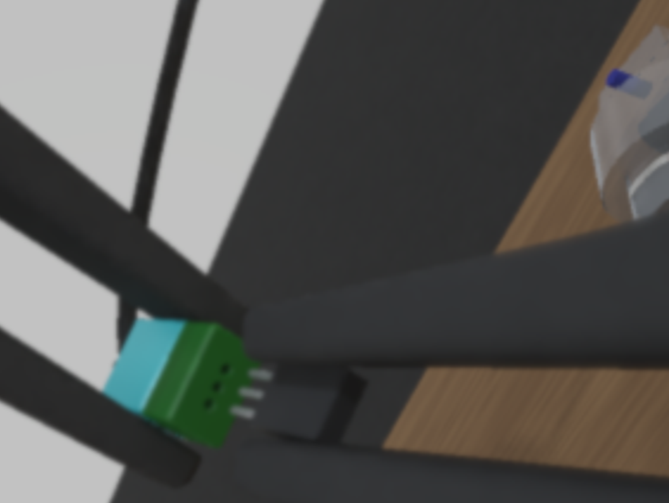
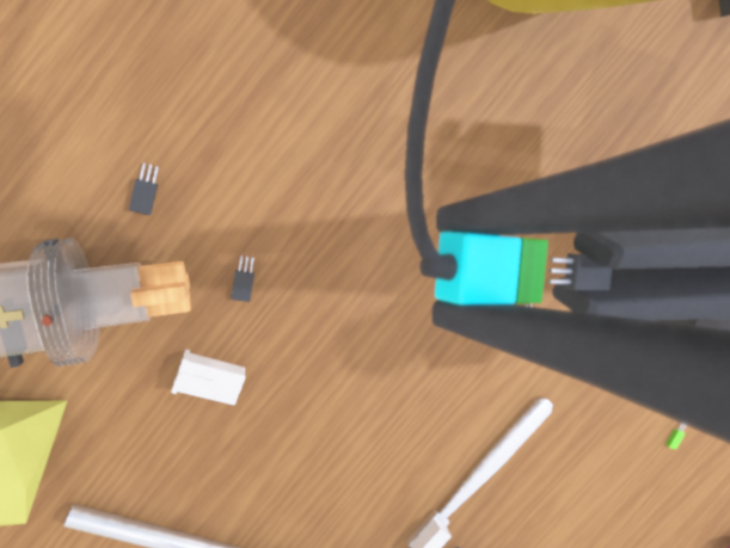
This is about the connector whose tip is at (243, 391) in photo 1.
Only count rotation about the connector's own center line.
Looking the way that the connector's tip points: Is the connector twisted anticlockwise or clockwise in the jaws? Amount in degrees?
clockwise, 23°

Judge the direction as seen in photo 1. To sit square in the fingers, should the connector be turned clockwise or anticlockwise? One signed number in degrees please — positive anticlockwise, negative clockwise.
23
